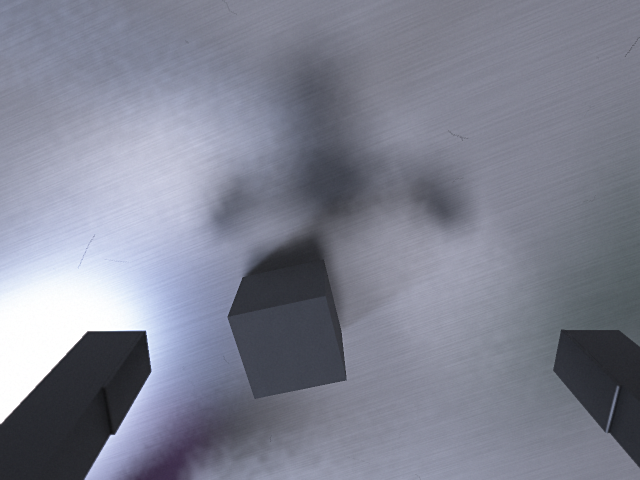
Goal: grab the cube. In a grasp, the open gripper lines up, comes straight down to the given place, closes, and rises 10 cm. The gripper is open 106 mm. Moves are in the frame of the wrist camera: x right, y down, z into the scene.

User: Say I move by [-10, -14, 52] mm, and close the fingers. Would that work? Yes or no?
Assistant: Yes
